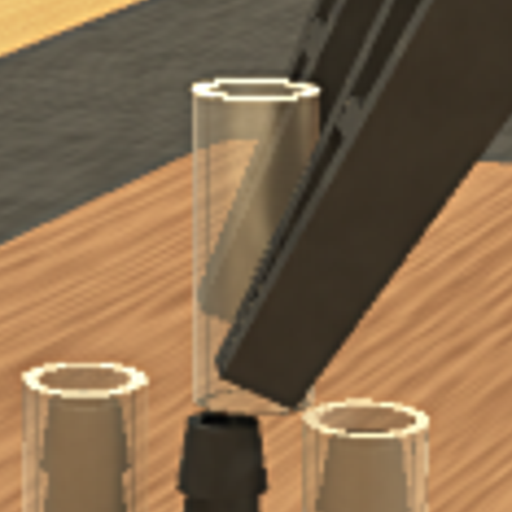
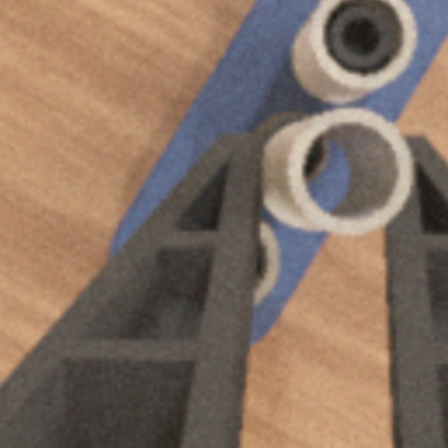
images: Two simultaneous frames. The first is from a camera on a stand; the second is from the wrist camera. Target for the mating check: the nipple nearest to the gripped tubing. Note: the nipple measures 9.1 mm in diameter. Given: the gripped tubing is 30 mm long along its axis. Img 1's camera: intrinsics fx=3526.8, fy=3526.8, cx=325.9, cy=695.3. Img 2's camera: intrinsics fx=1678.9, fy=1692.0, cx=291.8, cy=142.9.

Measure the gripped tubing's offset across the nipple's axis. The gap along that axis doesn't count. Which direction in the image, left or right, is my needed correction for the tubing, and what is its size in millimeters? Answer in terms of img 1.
Left, 3.0 mm
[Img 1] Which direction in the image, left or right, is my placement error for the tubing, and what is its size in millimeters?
Right, 3.0 mm
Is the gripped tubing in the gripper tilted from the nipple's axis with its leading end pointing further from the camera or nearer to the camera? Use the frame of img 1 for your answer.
Nearer
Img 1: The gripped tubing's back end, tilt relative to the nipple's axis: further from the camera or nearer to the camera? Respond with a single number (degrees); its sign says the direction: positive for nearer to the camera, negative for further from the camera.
-3
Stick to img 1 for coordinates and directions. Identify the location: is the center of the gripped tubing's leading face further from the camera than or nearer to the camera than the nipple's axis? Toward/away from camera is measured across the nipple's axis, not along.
Further
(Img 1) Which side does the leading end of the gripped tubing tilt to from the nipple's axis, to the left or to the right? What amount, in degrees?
0 deg
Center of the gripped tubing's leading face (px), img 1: (253, 402)
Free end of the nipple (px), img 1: (223, 420)
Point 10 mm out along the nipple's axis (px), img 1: (224, 320)
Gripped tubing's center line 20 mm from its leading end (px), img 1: (255, 199)
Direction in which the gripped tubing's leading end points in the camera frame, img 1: [-0.01, 0.95, 0.31]
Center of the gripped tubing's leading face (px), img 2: (309, 175)
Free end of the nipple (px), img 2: (294, 147)
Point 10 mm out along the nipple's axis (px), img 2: (300, 144)
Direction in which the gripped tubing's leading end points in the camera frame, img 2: [-0.12, 0.03, 0.99]
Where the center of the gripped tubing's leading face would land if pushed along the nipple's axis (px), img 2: (308, 175)
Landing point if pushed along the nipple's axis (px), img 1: (253, 415)
